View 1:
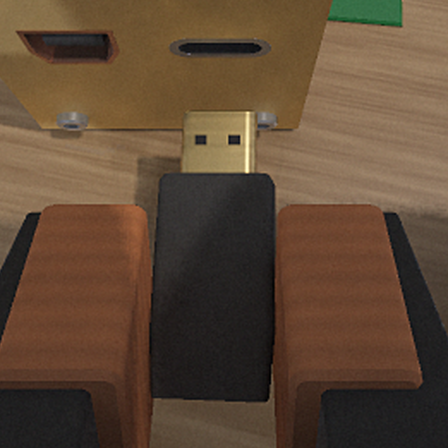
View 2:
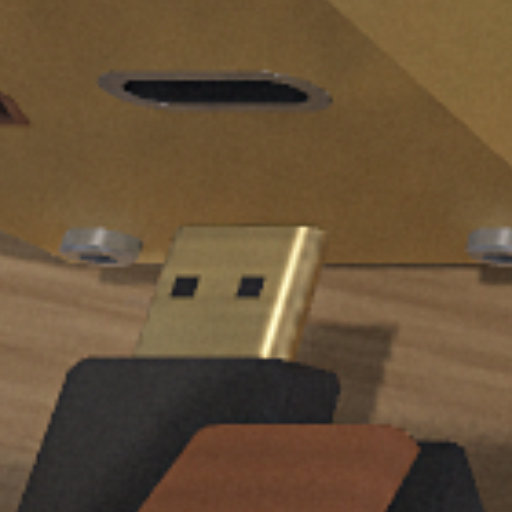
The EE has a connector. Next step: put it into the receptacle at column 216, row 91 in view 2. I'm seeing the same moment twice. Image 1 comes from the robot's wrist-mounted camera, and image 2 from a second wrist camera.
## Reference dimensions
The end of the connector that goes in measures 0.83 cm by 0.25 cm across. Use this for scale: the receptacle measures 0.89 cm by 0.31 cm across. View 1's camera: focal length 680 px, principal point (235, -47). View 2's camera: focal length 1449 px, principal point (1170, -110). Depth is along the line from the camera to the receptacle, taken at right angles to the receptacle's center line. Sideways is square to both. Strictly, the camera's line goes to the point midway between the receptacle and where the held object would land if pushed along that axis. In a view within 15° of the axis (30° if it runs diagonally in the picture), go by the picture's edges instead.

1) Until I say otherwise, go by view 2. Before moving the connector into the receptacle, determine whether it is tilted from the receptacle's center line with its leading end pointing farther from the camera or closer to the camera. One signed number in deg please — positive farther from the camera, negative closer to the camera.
-3
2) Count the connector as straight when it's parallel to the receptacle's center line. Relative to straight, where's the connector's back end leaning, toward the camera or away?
It's leaning away from the camera.
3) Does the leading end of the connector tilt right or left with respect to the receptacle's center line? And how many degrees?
Left, 1°
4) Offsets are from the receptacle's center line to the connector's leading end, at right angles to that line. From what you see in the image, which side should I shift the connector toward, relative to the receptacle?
The left
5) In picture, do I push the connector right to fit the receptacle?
No
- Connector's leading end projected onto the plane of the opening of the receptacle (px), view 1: (220, 71)
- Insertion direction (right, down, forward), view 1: [0.00, -0.86, 0.52]
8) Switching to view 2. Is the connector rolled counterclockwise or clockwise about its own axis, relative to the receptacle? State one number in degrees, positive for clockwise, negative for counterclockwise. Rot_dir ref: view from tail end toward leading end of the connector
-7
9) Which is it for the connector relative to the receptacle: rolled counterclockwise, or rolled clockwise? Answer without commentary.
Counterclockwise
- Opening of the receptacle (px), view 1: (220, 48)
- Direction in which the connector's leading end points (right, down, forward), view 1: [0.02, -0.88, 0.47]
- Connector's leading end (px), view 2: (255, 228)
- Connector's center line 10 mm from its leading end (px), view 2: (190, 429)
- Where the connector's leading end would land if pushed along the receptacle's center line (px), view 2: (284, 140)
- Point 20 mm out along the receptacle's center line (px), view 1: (217, 250)
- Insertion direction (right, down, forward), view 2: [0.00, -0.86, 0.52]
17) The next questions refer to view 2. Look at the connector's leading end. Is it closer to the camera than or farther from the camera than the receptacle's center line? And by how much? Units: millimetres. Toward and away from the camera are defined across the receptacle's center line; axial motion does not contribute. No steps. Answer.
Farther, 6 mm
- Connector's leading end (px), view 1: (220, 112)
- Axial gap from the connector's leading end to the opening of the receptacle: 5 mm
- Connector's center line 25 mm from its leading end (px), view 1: (211, 374)
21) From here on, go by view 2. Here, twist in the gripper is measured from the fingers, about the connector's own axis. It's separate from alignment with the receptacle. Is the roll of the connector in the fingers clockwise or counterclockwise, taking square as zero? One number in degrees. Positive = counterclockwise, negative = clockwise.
7
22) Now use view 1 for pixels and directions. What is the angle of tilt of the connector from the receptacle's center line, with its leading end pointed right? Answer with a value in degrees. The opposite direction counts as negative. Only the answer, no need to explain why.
1
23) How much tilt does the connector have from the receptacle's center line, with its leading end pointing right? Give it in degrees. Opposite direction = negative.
1
